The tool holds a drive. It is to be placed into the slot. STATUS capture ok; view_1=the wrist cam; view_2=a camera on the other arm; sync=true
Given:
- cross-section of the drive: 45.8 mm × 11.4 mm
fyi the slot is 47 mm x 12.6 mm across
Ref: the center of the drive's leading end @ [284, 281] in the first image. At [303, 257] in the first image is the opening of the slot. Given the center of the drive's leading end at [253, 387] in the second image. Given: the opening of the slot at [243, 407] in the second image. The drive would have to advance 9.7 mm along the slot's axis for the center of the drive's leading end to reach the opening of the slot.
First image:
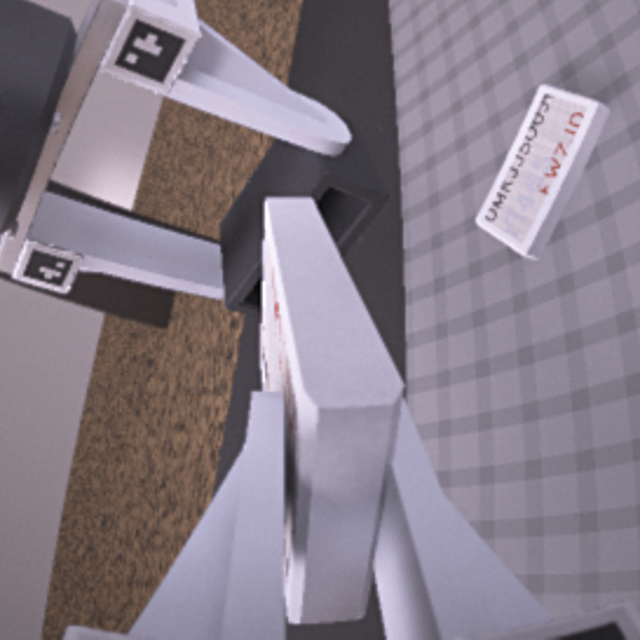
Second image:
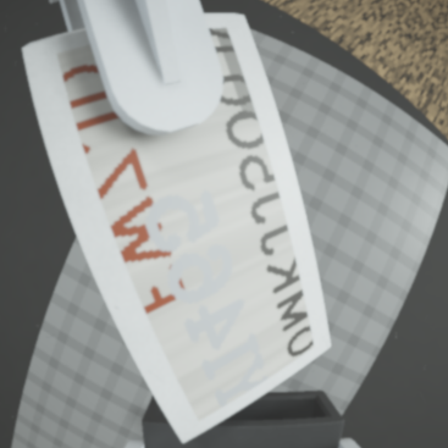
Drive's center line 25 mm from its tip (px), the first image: [294, 324]
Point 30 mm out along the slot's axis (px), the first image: [322, 343]
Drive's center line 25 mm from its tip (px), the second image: [225, 304]
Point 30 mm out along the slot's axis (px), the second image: [248, 306]
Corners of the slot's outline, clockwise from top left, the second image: [165, 394], [315, 395], [327, 415], [158, 415]
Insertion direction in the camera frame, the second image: [-0.03, 0.99, 0.11]
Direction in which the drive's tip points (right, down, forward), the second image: [0.29, 0.89, 0.35]
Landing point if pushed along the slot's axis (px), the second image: [251, 418]
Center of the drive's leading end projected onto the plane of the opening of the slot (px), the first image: [280, 255]
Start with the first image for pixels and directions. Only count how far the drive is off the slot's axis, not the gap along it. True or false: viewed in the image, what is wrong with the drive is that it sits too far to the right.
False
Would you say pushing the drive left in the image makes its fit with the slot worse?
Yes
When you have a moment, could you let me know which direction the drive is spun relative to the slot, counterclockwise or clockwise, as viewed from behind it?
Counterclockwise
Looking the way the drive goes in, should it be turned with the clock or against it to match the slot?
With it
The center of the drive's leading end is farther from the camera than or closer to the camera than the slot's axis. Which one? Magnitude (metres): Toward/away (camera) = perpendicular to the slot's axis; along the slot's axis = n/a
0.003 m closer
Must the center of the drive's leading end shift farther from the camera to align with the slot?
Yes
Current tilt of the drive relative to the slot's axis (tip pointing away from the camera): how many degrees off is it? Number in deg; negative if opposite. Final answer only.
24
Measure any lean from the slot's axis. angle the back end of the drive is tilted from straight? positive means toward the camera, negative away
+24°
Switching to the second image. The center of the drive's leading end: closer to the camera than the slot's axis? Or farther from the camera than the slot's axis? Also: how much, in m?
0.006 m closer
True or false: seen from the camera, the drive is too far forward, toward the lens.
True
